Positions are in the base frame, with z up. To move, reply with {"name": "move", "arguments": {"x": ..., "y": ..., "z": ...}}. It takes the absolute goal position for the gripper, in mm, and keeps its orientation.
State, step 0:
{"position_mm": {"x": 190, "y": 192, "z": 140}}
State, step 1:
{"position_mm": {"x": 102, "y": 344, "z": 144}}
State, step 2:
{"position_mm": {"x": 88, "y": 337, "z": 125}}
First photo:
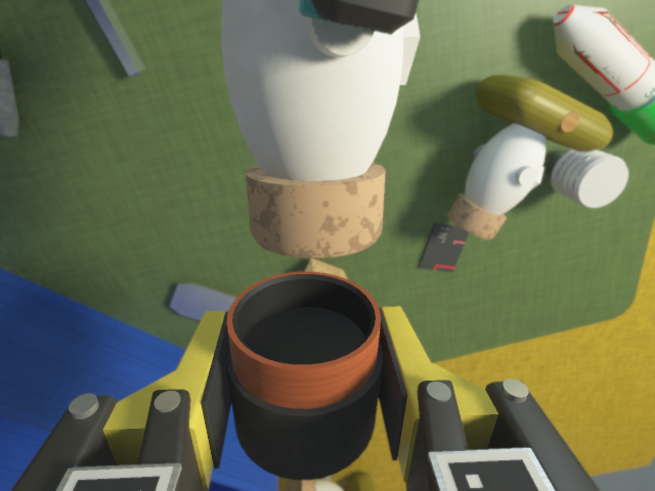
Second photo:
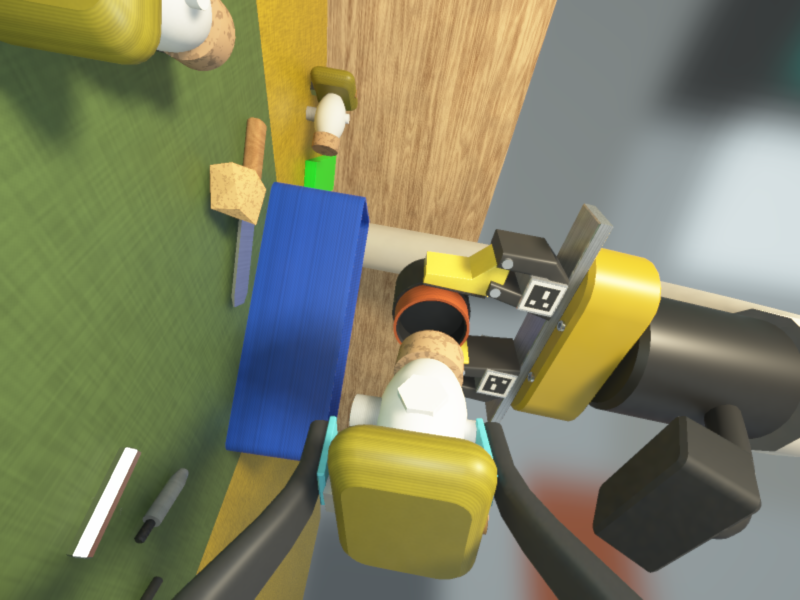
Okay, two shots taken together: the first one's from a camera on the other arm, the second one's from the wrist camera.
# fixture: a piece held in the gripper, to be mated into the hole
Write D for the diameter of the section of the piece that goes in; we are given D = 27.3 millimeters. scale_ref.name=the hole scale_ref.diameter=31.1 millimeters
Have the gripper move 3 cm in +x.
{"name": "move", "arguments": {"x": 118, "y": 337, "z": 125}}
